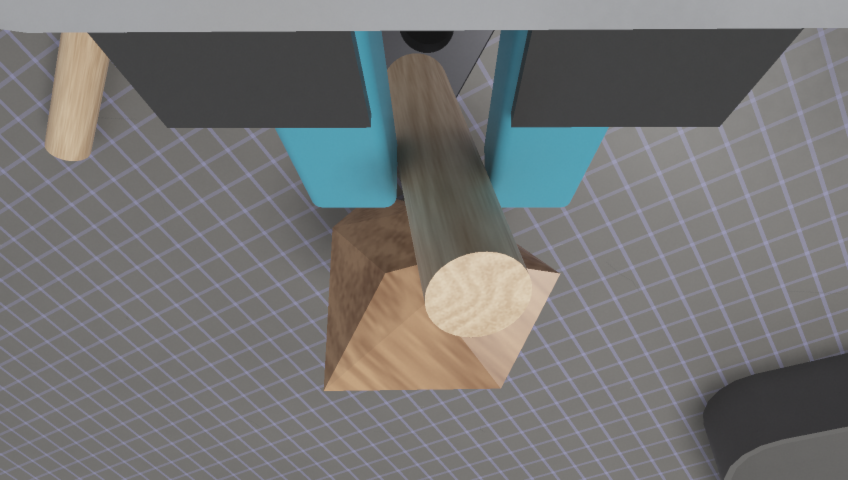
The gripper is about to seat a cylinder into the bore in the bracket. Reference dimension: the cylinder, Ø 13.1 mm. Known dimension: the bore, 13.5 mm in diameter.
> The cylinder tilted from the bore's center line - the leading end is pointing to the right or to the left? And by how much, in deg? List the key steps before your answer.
Leading end at [415, 85]
50 mm back along its center line: [454, 216]
If it were straight, that would be at [387, 228]
The difference has a component of 63.5 px to the right
At about 7.01 px/mm, that's 63.5 / 7.01 = 9.1 mm
Its back end leans asin(9.1 / 50) = 10° that way, so its leading end points to the left
So: Left, 10°

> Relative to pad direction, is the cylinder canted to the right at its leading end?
No

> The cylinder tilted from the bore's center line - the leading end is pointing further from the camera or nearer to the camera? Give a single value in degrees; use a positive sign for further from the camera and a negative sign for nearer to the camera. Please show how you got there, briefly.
Leading end at [415, 85]
50 mm back along its center line: [454, 216]
If it were straight, that would be at [387, 228]
The difference has a component of 20.8 px nearer to the camera
At about 5.75 px/mm, that's 20.8 / 5.75 = 3.6 mm
Its back end leans asin(3.6 / 50) = 4° that way, so its leading end points further from the camera
So: 4

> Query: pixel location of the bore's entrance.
[426, 26]

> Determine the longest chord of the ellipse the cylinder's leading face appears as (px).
65 px

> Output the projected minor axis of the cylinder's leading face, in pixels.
61 px

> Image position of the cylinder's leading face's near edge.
[420, 53]

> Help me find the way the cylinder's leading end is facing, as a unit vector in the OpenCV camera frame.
[-0.12, -0.56, 0.82]

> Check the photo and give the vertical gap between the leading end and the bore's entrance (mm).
34.7 mm

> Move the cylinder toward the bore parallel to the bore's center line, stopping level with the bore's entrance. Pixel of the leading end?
[426, 26]
